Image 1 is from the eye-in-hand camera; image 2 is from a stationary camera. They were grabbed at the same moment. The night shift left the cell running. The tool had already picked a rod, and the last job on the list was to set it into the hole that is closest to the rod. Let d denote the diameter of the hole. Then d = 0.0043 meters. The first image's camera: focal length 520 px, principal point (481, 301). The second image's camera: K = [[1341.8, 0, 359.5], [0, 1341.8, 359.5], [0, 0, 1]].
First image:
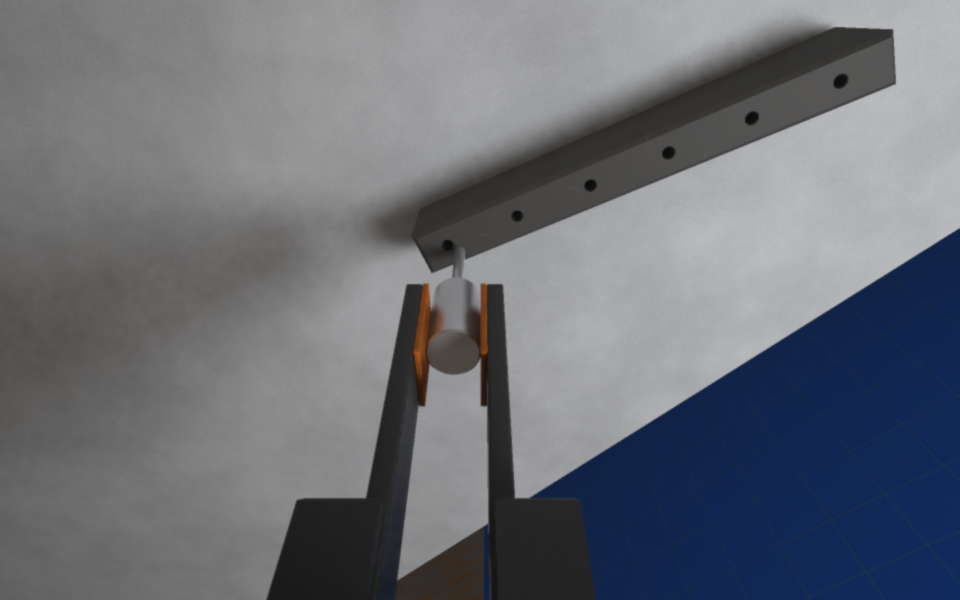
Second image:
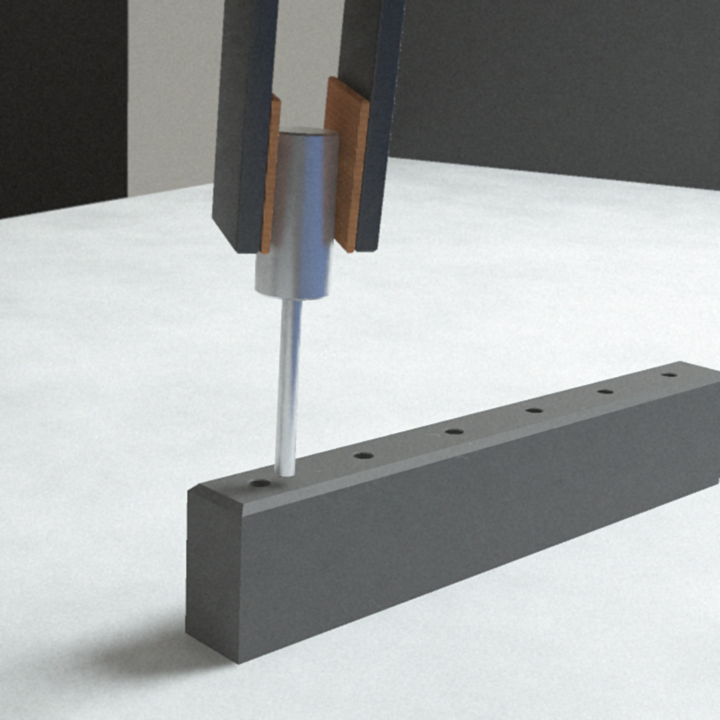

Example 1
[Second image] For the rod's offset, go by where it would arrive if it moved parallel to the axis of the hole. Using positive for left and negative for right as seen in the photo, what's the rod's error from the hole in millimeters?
-5 mm
